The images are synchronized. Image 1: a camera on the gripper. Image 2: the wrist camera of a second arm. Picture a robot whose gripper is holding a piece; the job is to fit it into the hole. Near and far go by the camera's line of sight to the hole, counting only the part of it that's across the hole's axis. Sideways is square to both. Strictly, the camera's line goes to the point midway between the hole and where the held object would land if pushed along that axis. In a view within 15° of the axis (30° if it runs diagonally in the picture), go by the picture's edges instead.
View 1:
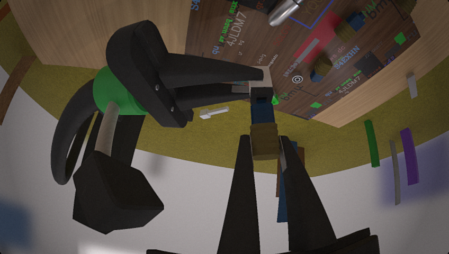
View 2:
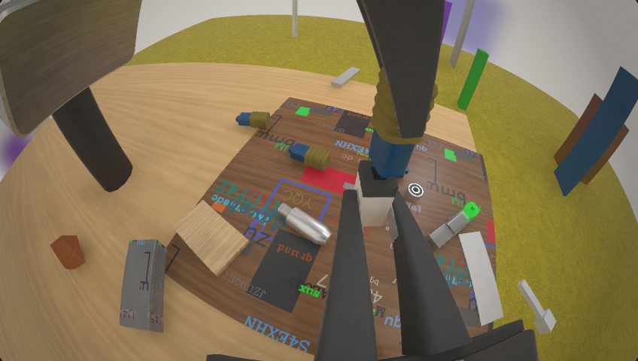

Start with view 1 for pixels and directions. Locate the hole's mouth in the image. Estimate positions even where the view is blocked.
(261, 99)

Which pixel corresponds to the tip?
(261, 101)

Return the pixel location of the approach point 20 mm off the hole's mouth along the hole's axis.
(264, 122)

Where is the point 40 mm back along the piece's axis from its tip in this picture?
(265, 150)

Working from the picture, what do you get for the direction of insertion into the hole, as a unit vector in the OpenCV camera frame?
[0.02, -0.91, 0.42]

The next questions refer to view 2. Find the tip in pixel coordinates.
(383, 172)

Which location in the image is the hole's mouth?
(378, 173)

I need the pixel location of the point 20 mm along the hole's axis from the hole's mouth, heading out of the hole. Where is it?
(389, 136)

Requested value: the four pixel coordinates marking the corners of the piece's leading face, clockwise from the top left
(375, 167), (385, 166), (391, 177), (381, 178)

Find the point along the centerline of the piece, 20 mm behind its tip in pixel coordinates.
(394, 135)

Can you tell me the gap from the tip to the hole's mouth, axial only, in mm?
1 mm

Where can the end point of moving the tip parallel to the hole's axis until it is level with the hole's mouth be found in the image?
(382, 173)

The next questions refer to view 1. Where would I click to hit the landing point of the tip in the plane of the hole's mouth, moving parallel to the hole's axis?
(261, 100)

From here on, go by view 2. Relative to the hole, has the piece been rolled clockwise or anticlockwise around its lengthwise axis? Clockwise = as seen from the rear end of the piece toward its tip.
Anticlockwise

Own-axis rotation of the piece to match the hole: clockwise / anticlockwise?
Clockwise

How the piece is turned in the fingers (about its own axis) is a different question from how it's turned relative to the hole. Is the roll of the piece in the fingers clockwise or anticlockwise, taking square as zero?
Anticlockwise

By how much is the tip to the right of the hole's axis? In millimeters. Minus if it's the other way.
2

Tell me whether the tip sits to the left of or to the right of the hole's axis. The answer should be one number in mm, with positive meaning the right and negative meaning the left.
2

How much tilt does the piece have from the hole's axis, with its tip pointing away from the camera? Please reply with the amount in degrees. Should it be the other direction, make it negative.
0.0
